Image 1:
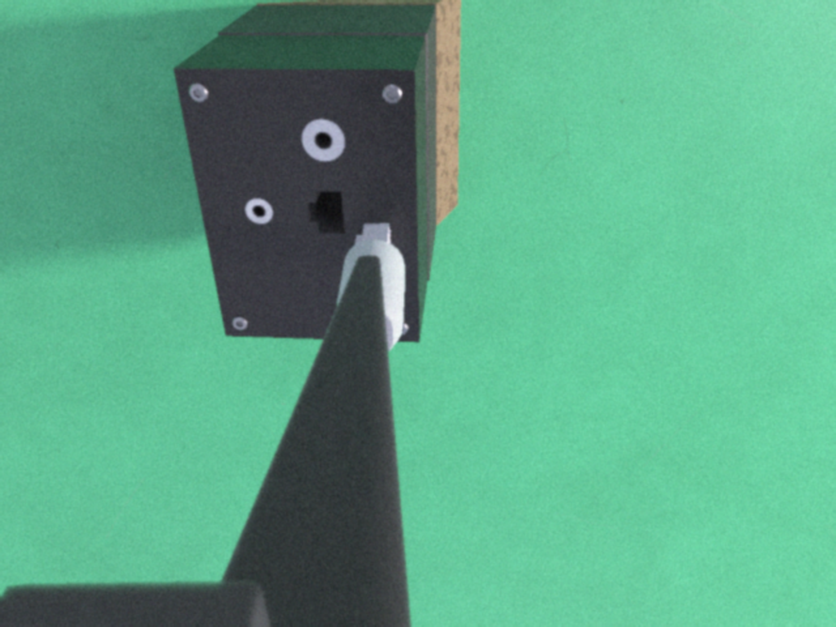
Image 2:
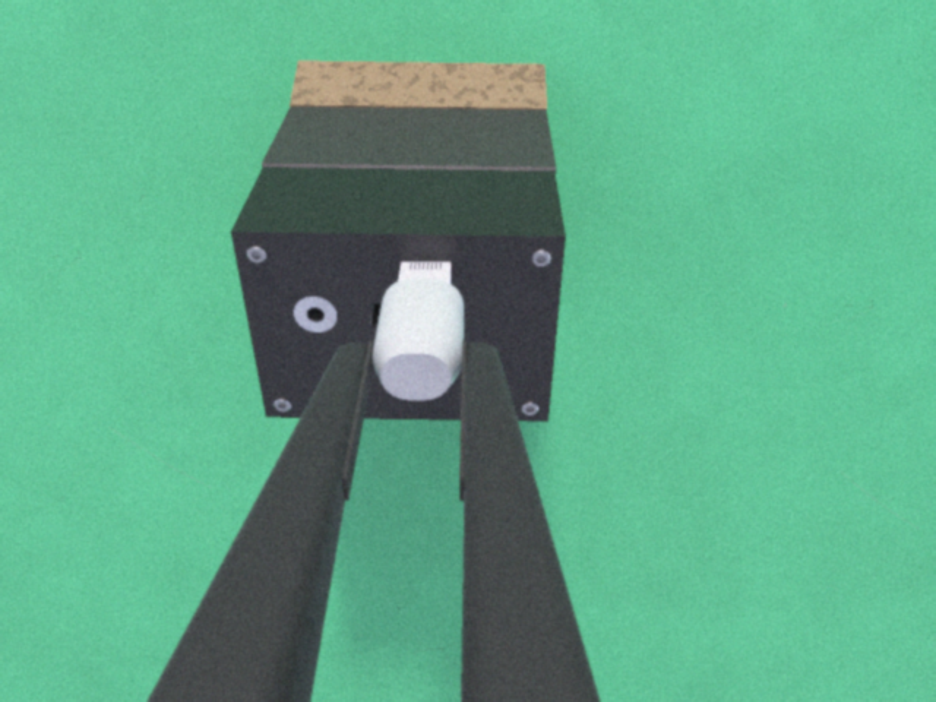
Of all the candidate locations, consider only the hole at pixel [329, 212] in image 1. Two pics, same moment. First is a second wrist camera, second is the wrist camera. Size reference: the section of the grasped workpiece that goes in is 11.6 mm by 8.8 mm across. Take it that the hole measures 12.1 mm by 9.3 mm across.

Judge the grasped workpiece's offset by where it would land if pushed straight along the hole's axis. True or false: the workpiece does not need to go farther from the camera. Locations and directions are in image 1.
True
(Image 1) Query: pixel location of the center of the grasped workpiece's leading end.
[378, 242]
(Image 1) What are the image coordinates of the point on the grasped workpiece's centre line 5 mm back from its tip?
[377, 251]
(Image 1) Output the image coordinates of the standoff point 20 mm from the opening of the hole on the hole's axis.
[314, 248]
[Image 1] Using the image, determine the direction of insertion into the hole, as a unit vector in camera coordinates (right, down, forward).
[0.08, -0.54, 0.84]
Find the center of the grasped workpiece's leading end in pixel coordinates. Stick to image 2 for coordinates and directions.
[426, 274]
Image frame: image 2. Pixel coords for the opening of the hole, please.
[393, 315]
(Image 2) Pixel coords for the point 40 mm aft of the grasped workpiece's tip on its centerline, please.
[416, 369]
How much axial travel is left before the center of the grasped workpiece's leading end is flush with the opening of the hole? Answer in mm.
0.4 mm
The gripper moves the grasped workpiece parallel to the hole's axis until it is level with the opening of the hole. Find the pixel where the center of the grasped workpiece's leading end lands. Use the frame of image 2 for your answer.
[426, 273]
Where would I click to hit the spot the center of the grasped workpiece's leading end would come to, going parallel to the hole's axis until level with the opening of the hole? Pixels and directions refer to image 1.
[378, 242]
